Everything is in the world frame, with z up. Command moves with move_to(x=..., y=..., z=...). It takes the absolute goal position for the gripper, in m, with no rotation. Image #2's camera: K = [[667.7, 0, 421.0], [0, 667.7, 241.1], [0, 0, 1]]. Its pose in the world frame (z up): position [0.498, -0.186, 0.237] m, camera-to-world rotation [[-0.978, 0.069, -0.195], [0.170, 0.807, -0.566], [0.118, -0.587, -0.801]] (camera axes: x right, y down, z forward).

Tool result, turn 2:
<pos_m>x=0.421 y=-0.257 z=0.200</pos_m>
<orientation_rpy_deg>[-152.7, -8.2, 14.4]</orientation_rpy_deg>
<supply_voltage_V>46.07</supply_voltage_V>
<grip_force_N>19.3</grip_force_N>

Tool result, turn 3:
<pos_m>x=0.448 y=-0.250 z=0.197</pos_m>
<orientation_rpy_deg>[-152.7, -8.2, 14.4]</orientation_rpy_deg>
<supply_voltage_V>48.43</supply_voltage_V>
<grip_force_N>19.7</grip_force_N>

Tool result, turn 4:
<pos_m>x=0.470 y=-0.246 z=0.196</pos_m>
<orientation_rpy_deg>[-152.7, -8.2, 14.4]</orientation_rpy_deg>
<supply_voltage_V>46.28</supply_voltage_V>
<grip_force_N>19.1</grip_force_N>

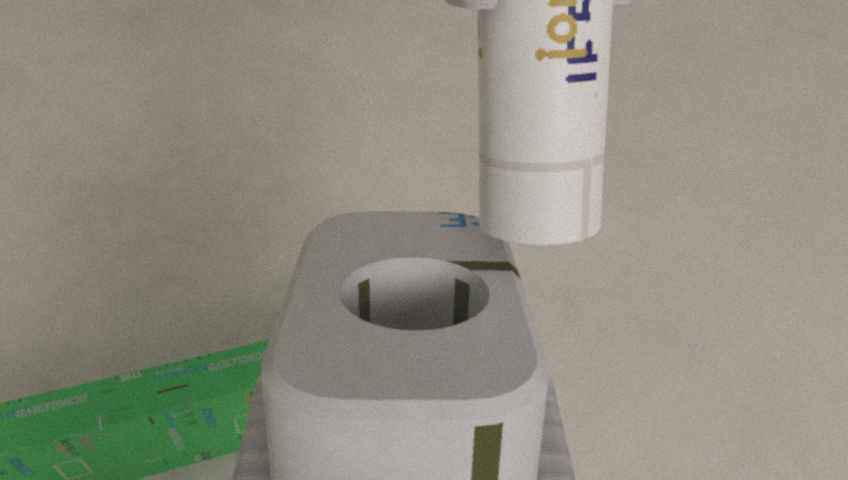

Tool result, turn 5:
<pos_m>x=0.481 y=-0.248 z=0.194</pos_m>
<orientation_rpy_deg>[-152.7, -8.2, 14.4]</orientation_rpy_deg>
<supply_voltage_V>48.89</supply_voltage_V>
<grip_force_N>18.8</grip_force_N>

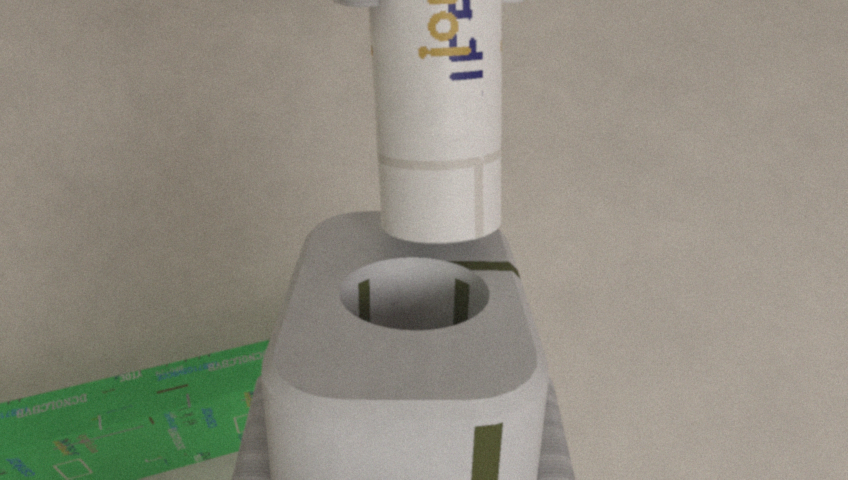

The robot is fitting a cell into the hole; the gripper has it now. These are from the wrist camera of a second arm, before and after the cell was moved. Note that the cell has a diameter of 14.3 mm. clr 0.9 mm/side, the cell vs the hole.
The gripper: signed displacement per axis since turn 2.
x=0.060 y=0.009 z=-0.006
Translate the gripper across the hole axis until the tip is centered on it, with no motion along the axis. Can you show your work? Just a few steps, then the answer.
Now at x=0.481 y=-0.248 z=0.194
Move by x=0.005 y=0.009 z=0.005
x: 0.481 + 0.005 = 0.486
y: -0.248 + 0.009 = -0.239
z: 0.194 + 0.005 = 0.199
Answer: move_to(x=0.486, y=-0.239, z=0.199)
